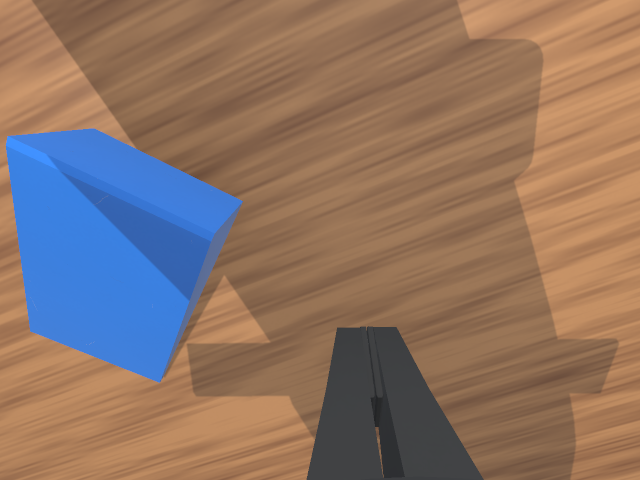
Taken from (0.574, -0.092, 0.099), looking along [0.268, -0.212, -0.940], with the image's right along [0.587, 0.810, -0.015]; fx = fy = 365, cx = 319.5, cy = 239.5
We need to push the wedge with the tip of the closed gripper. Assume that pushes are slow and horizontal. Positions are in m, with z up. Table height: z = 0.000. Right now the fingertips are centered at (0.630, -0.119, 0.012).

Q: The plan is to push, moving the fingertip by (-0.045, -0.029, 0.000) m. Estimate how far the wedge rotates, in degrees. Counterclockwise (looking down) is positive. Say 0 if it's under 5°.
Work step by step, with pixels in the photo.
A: The push goes from (365, 341) to (178, 277).
In the photo, it goes mostly left.
The center of mass is at (125, 254). Projected to the push's height, it's at (121, 258).
The push's line passes through the center of mass.
Pushing left, through the center of mass, slides it with almost no turn.
Answer: 0

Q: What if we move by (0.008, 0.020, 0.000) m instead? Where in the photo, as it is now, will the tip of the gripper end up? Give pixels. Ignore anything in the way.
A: (442, 326)

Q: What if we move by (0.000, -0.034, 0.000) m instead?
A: (270, 397)

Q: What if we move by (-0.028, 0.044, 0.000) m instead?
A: (456, 168)

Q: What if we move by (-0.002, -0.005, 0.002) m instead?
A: (347, 350)

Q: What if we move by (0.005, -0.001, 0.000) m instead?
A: (372, 354)
